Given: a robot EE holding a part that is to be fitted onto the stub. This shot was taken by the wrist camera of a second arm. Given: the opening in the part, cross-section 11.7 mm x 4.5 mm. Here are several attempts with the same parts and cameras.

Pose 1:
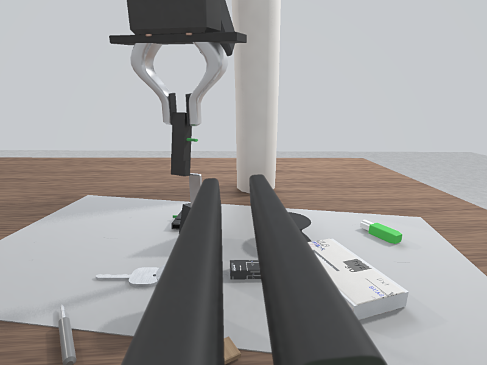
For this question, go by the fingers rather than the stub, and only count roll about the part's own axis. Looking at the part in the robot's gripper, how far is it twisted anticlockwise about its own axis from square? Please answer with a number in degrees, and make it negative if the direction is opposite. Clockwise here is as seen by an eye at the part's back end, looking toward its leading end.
-8
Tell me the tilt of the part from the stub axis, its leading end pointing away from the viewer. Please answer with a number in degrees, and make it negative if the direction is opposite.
-11
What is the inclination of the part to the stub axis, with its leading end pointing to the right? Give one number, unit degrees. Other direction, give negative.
-6
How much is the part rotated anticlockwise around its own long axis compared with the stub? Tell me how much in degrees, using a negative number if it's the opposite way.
-11
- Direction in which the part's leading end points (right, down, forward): [-0.06, 0.99, 0.15]

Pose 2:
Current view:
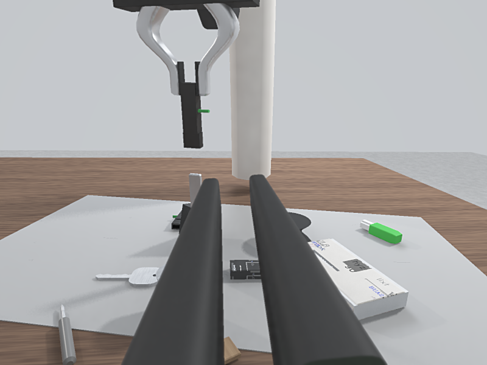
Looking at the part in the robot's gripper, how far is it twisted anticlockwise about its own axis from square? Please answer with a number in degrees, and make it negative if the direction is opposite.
0
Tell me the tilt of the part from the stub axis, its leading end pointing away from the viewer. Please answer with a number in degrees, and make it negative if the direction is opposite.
0
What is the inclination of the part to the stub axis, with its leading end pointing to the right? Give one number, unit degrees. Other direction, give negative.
0
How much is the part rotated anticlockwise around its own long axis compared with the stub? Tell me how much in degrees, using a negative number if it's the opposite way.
0
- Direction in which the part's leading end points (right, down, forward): [0.00, 0.93, 0.36]

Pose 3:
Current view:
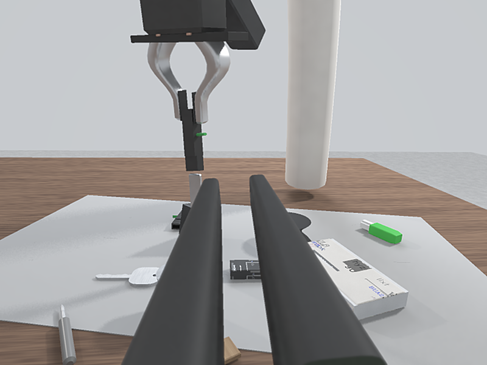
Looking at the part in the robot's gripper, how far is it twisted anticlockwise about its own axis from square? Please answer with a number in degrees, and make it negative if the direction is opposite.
-1
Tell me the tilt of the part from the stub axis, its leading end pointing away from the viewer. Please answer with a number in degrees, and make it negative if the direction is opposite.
-15
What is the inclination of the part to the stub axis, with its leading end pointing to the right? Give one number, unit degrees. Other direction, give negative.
1
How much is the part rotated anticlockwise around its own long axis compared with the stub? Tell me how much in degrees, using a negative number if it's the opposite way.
-22
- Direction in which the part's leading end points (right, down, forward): [0.05, 0.99, 0.10]
